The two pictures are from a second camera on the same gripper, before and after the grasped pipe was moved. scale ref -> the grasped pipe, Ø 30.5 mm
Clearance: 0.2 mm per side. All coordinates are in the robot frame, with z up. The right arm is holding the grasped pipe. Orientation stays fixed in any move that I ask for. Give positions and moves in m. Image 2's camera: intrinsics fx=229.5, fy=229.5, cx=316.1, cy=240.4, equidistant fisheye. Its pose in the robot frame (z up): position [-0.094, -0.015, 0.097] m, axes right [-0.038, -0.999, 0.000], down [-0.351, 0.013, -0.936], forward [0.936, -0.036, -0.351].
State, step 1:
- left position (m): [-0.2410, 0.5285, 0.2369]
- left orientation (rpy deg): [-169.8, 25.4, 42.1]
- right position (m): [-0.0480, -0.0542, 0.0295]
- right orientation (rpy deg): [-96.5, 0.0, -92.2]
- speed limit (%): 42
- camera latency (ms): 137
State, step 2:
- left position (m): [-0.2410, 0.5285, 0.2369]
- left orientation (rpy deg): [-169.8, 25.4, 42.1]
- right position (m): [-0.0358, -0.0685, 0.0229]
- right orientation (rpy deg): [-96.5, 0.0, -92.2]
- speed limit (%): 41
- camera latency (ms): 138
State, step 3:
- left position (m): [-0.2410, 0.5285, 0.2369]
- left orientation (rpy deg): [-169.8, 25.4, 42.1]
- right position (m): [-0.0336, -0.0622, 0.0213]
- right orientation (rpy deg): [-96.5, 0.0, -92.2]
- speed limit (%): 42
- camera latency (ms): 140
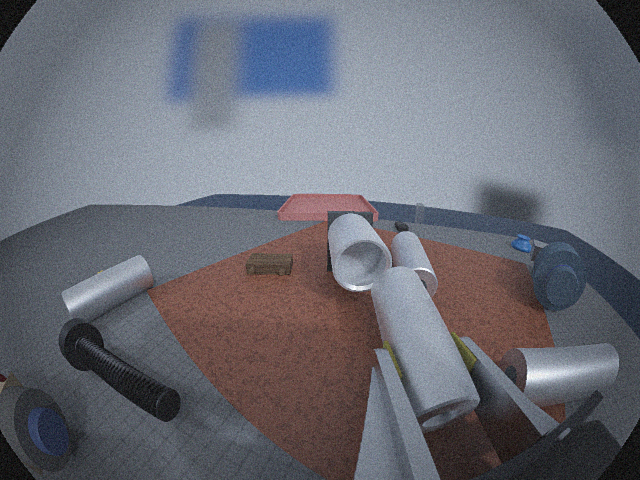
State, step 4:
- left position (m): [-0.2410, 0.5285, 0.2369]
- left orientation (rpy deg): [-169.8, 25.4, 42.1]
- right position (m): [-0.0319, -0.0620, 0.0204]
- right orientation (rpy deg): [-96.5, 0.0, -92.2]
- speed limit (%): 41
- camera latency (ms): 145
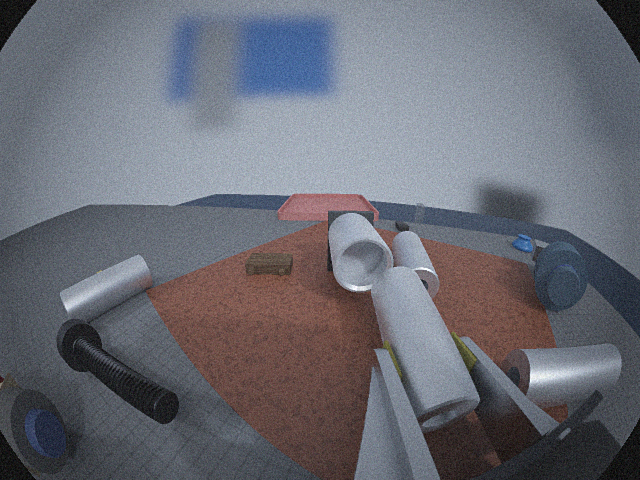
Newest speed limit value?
41%
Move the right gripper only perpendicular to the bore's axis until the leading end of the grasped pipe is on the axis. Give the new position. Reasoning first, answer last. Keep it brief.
Now at [-0.0319, -0.0620, 0.0204]
Move by [0.0007, 0.0185, 0.0093]
x: -0.0319 + 0.0007 = -0.0312
y: -0.0620 + 0.0185 = -0.0435
z: 0.0204 + 0.0093 = 0.0297
Final answer: [-0.0312, -0.0435, 0.0297]
